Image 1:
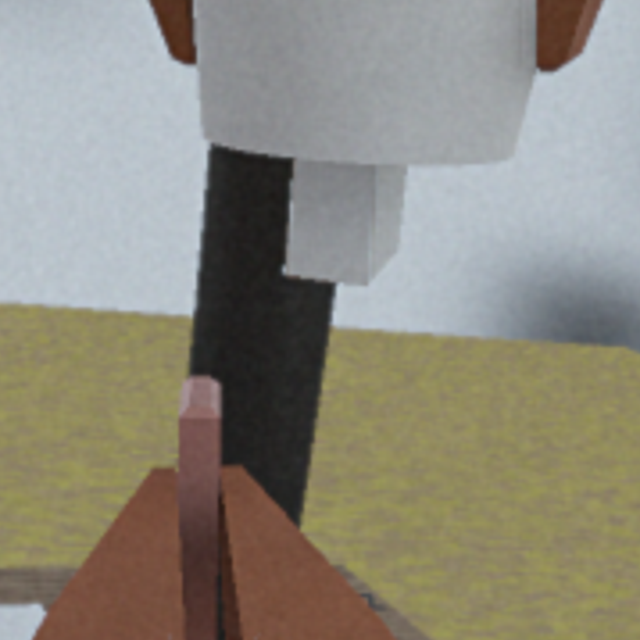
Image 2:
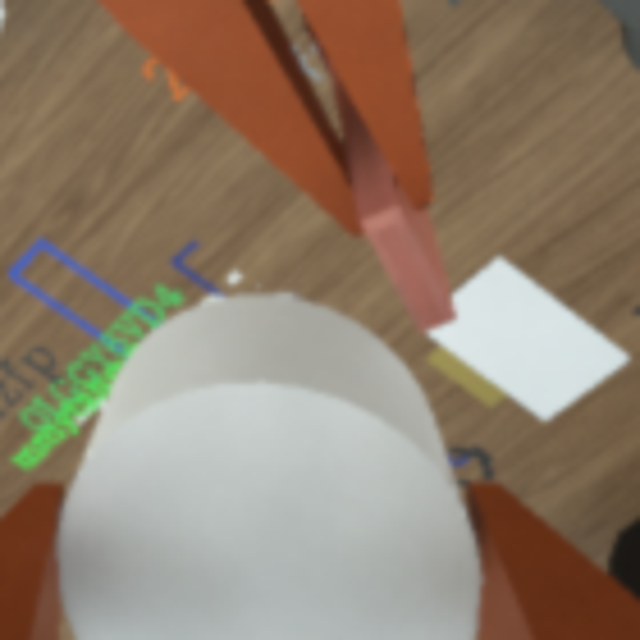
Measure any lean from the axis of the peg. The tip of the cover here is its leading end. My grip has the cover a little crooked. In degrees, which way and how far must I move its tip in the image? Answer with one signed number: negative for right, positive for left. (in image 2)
3.9°

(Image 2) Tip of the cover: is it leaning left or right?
Right.

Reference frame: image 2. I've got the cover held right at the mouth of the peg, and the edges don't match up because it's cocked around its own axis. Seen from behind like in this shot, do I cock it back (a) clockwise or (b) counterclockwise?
b

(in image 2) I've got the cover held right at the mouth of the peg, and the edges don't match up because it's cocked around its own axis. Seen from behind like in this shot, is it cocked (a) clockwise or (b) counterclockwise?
a

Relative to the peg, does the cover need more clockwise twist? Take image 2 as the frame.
No.

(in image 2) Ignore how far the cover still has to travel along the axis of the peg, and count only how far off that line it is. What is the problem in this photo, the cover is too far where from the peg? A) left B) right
A

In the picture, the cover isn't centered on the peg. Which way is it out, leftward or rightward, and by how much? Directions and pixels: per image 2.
Leftward, 20 mm

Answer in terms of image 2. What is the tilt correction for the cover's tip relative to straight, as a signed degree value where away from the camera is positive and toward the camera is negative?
-3.8°

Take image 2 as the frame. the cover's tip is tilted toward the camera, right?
no

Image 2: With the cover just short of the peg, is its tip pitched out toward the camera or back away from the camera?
Back away from the camera

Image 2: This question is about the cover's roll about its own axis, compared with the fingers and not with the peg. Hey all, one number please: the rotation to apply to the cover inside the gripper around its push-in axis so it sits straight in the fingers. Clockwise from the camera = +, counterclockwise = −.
10.4°

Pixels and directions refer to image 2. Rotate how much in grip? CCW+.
-10.4°

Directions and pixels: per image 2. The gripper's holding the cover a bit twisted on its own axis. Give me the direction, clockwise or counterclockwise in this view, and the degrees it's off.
Counterclockwise, 10.4°
